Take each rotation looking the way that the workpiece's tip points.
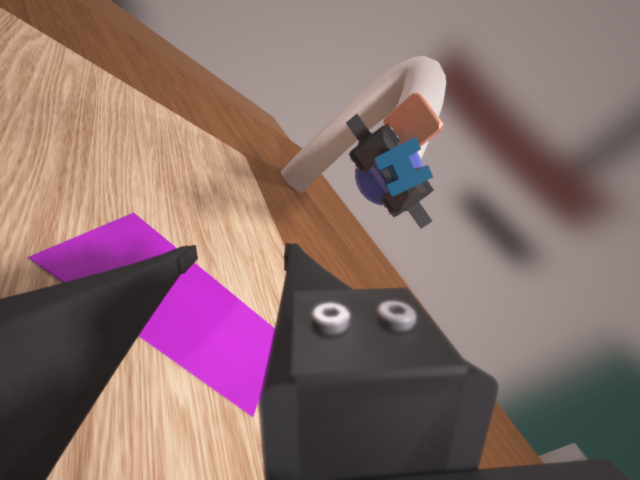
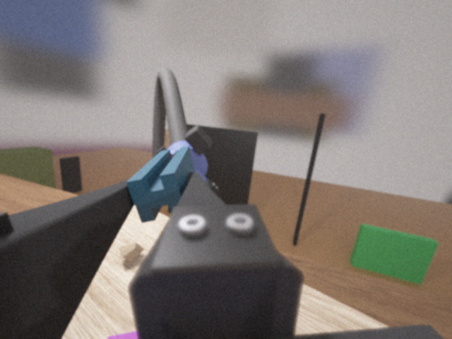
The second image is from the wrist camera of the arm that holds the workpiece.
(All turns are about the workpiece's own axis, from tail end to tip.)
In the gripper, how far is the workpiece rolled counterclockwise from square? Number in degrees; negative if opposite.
10
